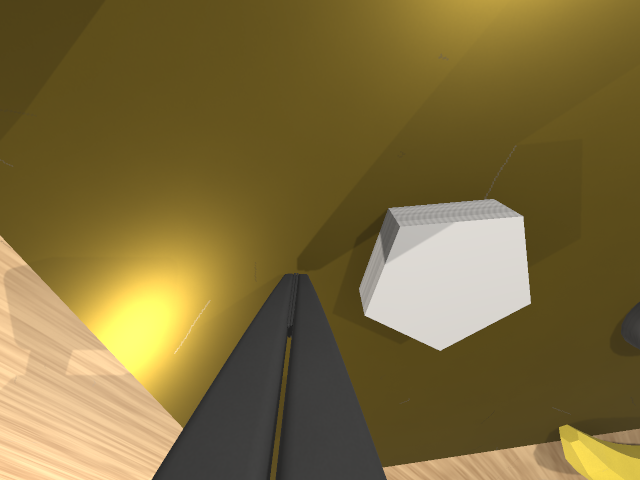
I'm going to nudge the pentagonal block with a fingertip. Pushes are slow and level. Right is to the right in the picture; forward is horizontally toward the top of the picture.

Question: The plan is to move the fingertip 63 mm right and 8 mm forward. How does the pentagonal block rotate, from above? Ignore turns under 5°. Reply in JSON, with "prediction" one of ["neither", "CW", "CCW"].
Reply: {"prediction": "neither"}

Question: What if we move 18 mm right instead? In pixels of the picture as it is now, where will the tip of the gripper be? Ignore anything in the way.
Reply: (331, 278)
